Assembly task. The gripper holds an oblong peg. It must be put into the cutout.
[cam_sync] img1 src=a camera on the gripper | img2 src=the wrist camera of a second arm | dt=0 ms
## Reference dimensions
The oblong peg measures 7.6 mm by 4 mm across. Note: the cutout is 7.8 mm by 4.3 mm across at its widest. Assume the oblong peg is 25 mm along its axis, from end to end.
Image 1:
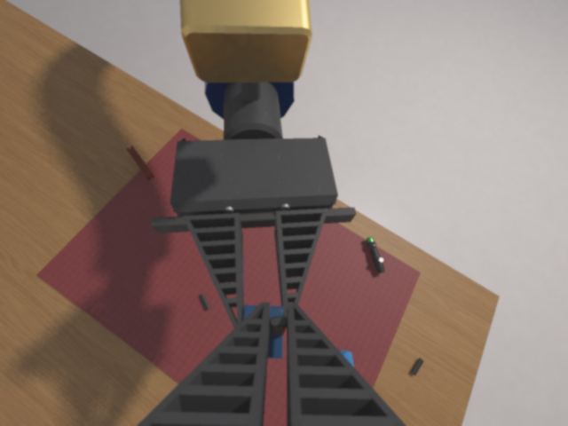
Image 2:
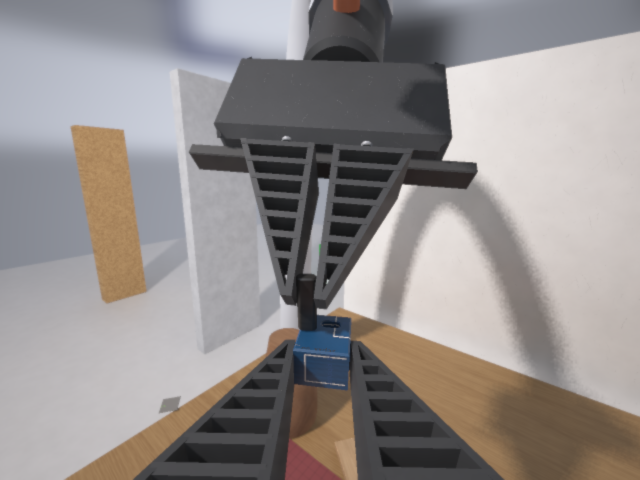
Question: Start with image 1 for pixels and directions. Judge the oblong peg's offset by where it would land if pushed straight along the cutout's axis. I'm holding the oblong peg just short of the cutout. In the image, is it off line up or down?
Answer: up
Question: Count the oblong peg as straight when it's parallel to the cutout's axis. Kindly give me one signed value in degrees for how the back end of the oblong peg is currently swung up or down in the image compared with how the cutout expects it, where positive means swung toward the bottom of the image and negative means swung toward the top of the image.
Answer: -9°
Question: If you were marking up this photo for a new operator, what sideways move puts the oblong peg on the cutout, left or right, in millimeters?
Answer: Left, 9.0 mm
